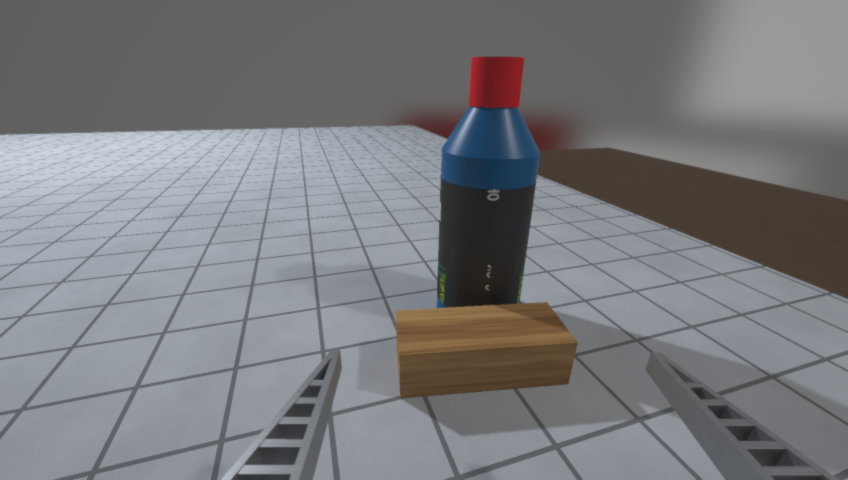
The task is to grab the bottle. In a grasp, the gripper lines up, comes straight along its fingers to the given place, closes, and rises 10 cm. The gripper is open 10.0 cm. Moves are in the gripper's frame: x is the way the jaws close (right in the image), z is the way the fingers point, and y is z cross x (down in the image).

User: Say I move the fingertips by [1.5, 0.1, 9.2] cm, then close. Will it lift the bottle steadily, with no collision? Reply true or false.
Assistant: false

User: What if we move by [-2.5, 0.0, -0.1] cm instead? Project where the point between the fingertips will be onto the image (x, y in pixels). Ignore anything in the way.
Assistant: [419, 362]
